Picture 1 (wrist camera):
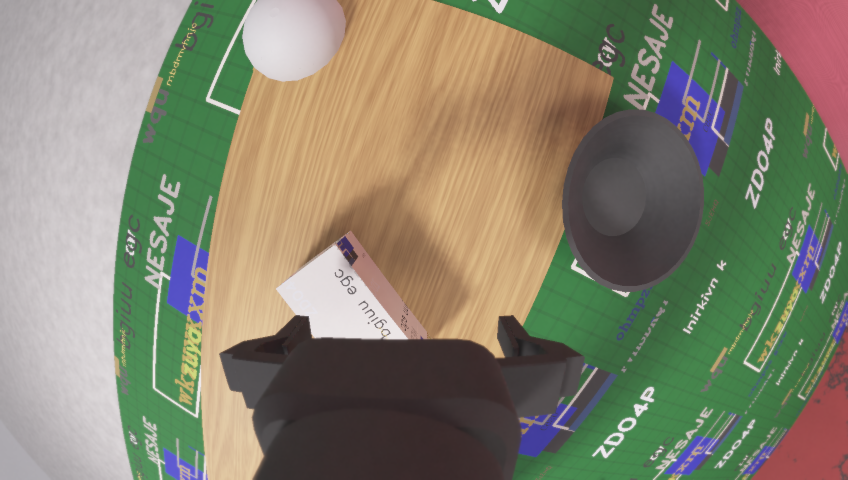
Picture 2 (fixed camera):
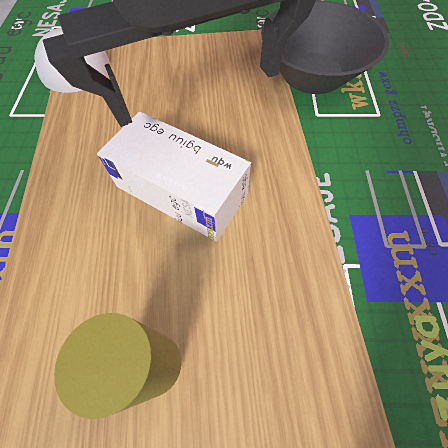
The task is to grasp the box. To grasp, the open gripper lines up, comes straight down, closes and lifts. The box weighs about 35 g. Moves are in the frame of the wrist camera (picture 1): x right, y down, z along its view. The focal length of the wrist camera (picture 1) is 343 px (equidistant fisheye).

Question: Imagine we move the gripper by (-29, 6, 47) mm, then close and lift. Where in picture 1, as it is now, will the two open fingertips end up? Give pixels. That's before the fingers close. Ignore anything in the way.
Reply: (291, 314) and (429, 317)

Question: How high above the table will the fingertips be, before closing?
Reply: 18 mm

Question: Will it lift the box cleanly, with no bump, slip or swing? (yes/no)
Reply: yes
